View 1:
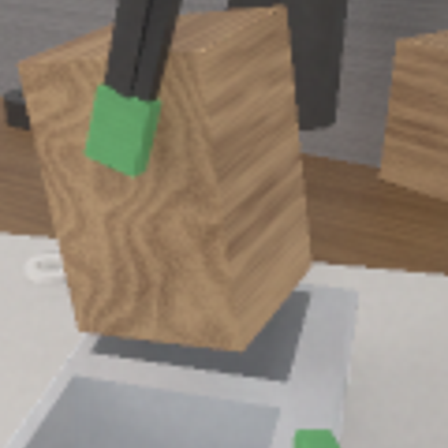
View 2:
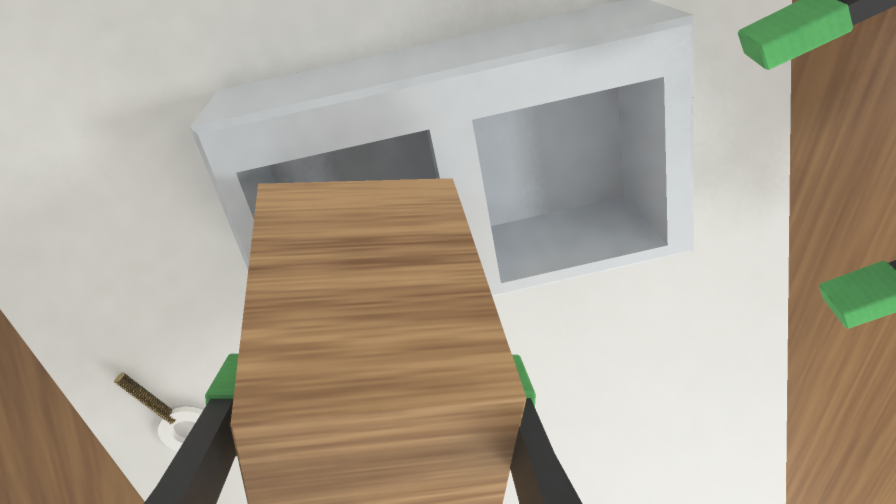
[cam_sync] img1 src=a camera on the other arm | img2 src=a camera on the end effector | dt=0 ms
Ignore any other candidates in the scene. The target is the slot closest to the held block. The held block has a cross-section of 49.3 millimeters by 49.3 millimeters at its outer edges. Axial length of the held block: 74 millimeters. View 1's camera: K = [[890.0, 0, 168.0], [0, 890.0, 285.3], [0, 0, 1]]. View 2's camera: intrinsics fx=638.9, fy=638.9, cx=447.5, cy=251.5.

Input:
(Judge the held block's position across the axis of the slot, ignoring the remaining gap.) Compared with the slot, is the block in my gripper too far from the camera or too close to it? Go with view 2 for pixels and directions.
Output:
It's too far from the camera.

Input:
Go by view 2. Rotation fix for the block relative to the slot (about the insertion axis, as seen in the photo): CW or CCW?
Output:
CCW

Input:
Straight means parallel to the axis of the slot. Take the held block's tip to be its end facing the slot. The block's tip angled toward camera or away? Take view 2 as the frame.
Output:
toward

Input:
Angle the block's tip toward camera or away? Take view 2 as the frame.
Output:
away

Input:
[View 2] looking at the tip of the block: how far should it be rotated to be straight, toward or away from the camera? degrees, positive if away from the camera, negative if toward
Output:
+9°

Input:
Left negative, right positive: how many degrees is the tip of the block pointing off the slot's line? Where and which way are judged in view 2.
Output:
-4°
